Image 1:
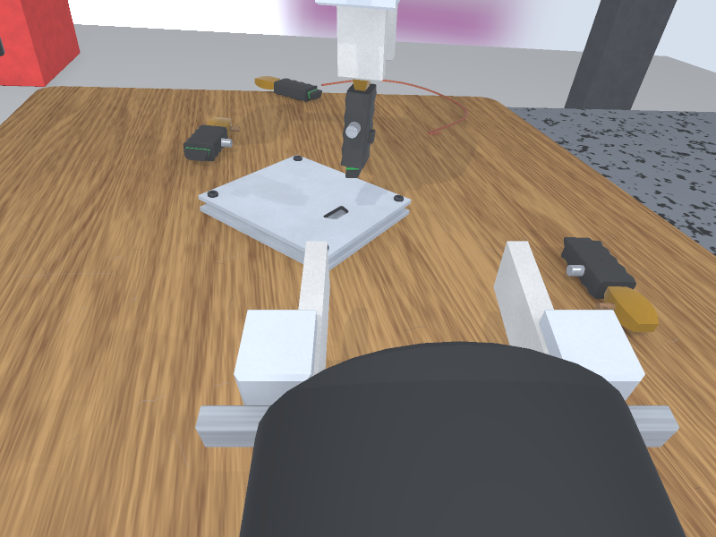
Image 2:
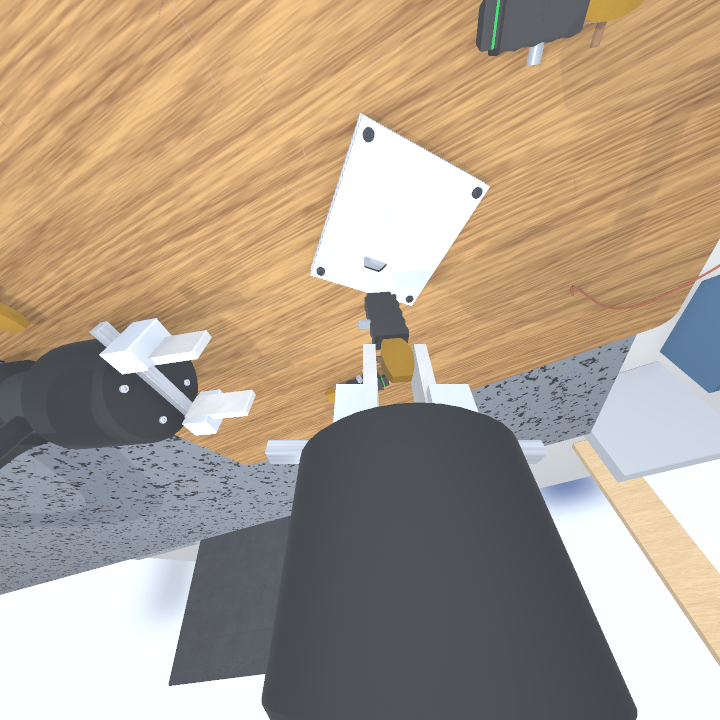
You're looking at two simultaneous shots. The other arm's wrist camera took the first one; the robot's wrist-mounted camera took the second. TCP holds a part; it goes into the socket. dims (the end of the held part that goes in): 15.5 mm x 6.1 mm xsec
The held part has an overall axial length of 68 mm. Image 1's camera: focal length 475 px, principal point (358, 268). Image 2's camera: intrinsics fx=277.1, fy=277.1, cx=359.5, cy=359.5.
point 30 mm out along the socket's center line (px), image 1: (341, 161)
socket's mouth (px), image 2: (374, 264)

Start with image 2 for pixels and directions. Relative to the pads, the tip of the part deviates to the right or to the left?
left
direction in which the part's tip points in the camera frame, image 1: [-0.09, 0.80, 0.59]

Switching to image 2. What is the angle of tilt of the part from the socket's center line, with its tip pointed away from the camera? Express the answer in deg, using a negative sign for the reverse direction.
0
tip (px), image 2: (378, 296)
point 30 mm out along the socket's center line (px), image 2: (381, 289)
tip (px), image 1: (354, 172)

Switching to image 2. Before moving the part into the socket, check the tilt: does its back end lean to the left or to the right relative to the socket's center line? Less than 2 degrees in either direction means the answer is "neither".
neither

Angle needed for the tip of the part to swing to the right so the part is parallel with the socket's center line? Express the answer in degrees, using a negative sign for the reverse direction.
0
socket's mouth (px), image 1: (337, 213)
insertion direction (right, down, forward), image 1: [-0.09, 0.80, 0.59]
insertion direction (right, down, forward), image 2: [-0.12, -0.73, 0.67]
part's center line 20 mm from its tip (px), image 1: (357, 134)

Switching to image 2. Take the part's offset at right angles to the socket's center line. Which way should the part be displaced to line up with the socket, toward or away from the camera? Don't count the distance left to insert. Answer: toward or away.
toward

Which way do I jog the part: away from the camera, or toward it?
toward
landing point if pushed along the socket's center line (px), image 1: (350, 216)
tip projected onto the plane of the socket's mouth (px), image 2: (372, 275)
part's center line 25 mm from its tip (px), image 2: (385, 321)

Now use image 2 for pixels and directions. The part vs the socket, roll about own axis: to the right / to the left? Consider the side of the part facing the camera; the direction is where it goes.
left

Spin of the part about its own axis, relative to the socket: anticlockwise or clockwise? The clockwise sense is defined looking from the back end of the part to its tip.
anticlockwise
